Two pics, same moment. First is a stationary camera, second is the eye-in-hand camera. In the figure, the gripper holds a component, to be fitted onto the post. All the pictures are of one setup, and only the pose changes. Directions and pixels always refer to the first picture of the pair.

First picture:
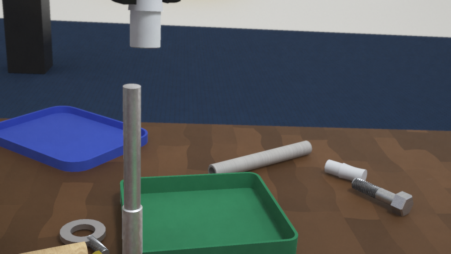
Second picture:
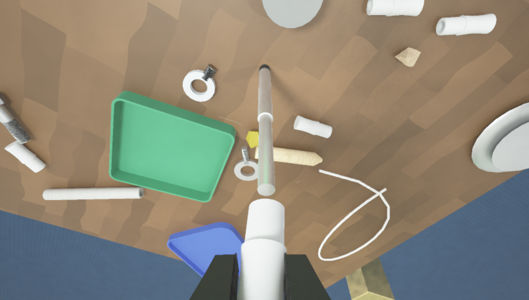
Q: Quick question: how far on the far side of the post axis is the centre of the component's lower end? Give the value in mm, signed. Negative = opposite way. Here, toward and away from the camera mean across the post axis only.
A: -12
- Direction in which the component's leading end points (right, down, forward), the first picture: [-0.04, 0.98, 0.21]

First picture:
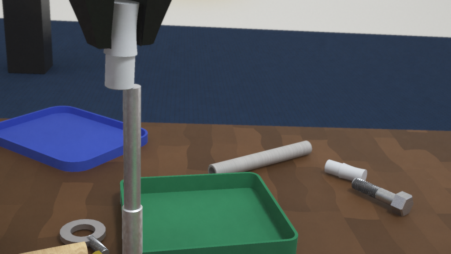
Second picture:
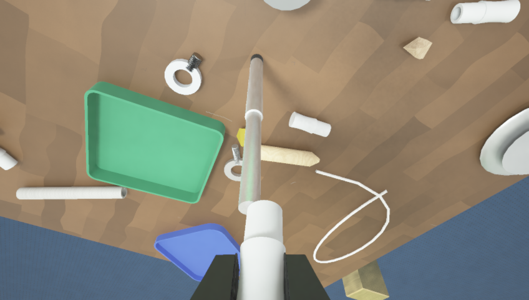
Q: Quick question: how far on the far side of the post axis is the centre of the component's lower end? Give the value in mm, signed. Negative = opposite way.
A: -2
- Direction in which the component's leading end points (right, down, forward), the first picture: [-0.09, 0.94, 0.32]

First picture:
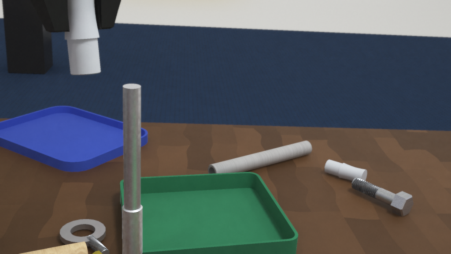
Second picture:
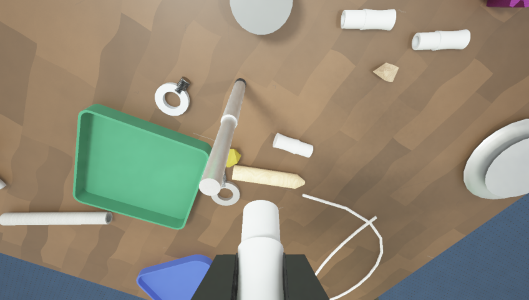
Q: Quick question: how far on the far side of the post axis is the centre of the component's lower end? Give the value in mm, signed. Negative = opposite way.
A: -3
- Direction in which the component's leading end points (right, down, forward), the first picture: [0.05, 0.98, 0.21]
